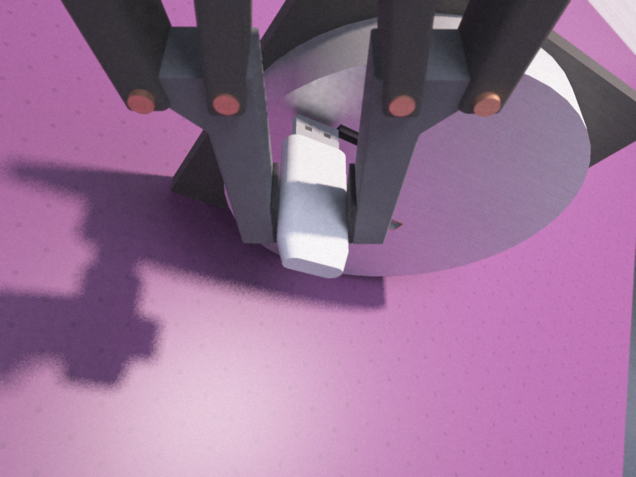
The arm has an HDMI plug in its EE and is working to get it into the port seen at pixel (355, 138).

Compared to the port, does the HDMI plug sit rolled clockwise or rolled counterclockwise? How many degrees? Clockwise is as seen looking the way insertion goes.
counterclockwise, 3°

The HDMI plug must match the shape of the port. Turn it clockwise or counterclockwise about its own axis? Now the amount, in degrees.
clockwise, 3°

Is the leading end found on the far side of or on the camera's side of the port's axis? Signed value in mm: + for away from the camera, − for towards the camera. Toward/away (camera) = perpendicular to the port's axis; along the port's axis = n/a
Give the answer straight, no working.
-7.4

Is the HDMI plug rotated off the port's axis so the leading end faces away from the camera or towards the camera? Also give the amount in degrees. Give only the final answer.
towards, 1°

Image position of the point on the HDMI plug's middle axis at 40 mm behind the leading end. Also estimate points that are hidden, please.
(313, 244)

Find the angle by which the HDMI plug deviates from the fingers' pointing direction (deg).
91°

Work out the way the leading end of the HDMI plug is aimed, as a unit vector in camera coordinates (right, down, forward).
[0.01, -0.86, 0.50]

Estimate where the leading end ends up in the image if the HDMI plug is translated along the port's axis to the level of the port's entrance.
(314, 122)

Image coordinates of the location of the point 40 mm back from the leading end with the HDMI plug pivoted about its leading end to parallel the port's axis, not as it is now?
(312, 242)
